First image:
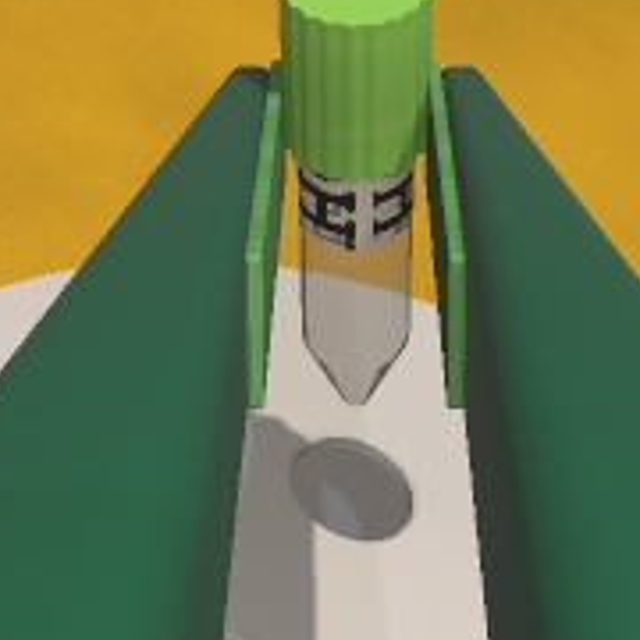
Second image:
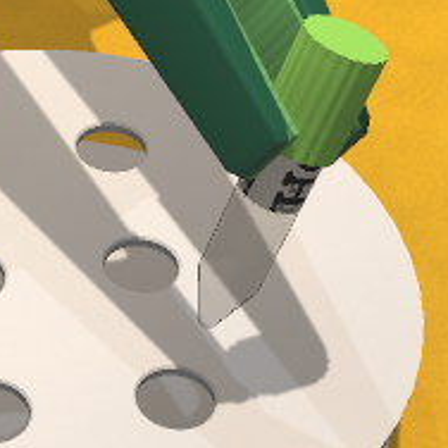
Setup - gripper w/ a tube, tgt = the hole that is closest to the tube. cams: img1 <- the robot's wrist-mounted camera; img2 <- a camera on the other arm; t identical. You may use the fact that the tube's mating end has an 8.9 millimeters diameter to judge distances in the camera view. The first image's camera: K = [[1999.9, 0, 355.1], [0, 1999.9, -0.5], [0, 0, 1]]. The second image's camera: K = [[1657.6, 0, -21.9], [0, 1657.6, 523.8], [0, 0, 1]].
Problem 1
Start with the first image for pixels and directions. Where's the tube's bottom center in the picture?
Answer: [355, 396]
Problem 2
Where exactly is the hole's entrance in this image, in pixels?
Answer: [354, 485]
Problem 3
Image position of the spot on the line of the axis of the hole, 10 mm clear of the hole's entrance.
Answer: [390, 412]
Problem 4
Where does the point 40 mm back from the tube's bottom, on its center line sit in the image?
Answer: [355, 23]
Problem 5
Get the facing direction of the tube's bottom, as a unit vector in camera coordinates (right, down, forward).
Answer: [0.00, 0.80, 0.60]
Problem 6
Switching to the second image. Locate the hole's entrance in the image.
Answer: [176, 397]
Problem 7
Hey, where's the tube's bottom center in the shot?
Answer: [205, 323]
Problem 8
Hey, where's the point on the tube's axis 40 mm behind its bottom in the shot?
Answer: [332, 67]
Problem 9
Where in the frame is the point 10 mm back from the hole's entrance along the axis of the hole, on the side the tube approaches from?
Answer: [186, 349]
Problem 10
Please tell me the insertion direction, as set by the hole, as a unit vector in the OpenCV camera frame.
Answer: [-0.04, 0.59, 0.80]
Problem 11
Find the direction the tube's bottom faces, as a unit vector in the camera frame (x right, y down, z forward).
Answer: [-0.30, 0.70, 0.65]
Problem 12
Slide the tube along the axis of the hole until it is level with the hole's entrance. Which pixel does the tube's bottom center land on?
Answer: [193, 381]
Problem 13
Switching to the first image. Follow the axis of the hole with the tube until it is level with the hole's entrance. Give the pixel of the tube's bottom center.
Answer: [312, 485]
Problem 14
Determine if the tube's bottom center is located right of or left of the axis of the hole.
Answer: left
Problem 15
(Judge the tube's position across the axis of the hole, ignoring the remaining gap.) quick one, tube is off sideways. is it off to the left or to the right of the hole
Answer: to the left
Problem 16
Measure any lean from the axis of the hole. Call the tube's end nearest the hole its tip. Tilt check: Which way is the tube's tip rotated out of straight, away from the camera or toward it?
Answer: The tip is rotated 7° away from the camera.
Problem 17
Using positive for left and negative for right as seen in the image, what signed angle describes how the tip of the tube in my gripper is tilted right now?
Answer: -17°
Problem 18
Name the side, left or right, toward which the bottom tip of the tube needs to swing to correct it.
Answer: left
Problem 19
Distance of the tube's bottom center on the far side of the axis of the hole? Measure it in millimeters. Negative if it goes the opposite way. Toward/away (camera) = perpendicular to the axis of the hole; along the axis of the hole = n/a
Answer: -2
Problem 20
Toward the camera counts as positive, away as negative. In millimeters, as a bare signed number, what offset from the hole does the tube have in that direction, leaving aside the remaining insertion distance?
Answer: 2
